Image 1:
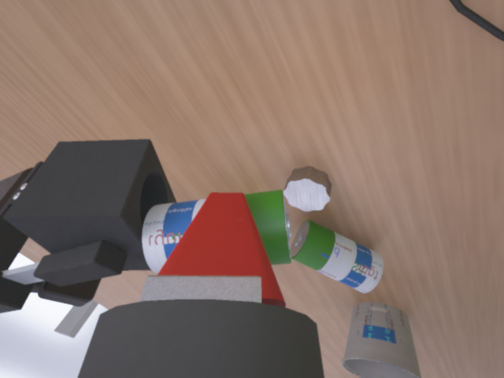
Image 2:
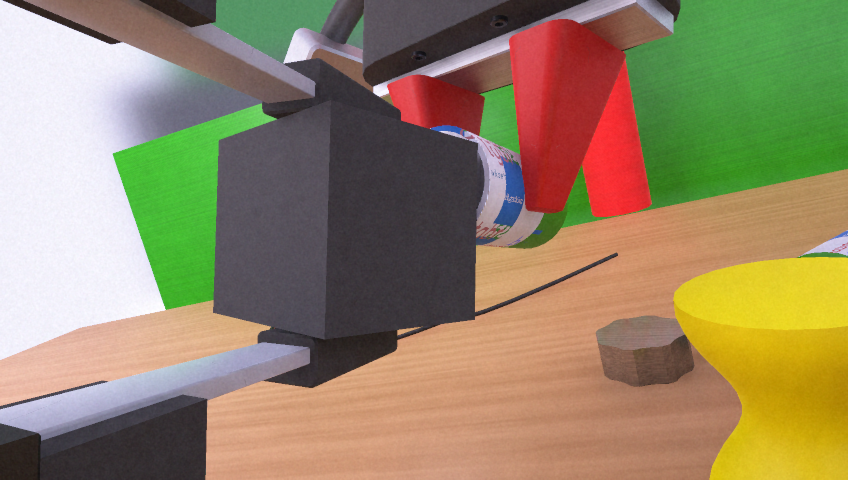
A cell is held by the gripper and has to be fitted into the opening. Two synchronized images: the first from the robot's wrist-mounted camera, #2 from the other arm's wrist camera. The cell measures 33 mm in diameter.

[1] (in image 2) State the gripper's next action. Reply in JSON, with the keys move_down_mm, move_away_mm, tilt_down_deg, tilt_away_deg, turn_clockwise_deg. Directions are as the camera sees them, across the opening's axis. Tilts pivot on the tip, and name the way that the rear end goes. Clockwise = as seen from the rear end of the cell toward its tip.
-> {"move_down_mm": 14.3, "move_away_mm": 6.5, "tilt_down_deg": -1, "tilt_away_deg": -9, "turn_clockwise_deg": 0}
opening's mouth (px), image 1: (155, 206)
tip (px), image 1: (160, 238)
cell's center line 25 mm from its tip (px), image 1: (210, 233)
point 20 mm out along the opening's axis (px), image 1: (196, 205)
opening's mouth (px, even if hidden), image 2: (408, 231)
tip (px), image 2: (437, 183)
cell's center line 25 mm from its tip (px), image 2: (480, 194)
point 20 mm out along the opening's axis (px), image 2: (453, 234)
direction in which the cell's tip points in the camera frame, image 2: [-0.59, -0.04, -0.81]
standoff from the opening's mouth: 2.9 mm
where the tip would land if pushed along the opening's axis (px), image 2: (430, 182)
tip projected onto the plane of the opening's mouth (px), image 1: (154, 239)
